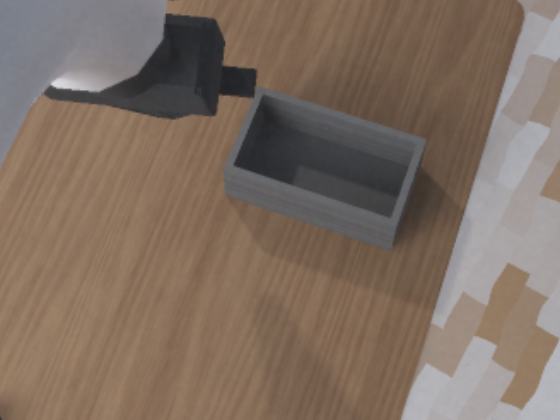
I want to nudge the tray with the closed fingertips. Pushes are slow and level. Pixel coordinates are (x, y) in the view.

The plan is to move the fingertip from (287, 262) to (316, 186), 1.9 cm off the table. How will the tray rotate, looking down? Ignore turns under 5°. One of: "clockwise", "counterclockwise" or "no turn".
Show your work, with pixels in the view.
In the view, it goes mostly up.
The center of mass is at (324, 170). Projected to the push's height, it's at (324, 165).
The push's line passes through the center of mass.
Pushing up, through the center of mass, slides it with almost no turn.
Answer: no turn
